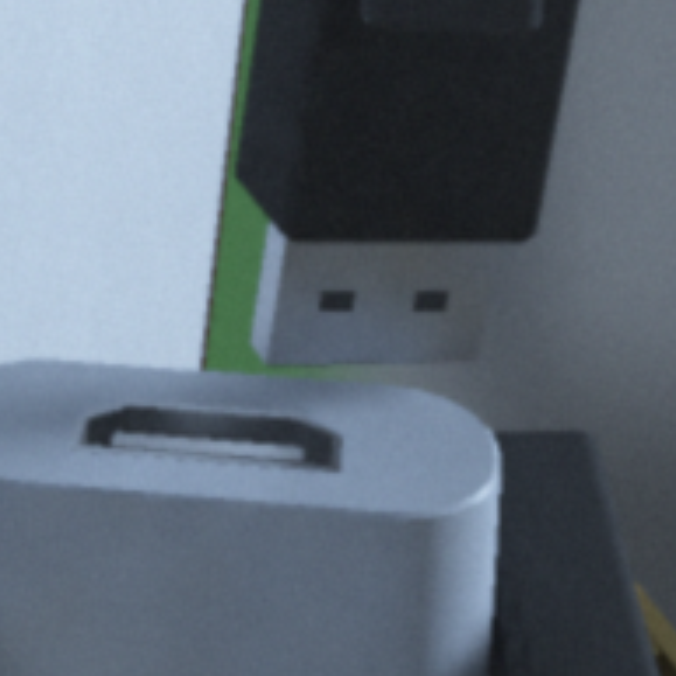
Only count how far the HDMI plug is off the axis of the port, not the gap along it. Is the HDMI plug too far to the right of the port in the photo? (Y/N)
Y

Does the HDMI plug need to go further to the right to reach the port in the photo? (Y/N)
N

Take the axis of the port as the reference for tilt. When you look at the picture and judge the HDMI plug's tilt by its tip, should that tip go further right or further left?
The tip should go further right.

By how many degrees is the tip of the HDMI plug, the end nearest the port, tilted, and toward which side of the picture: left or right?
7° to the left

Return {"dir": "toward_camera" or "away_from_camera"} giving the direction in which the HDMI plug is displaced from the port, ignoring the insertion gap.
{"dir": "away_from_camera"}

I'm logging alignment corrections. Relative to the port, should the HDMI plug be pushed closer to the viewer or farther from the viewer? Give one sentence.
It should be pushed closer to the viewer.

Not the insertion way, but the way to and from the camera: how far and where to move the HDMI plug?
7 mm closer to the camera

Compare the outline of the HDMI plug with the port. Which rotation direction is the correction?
Clockwise

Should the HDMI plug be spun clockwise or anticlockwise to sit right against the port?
clockwise
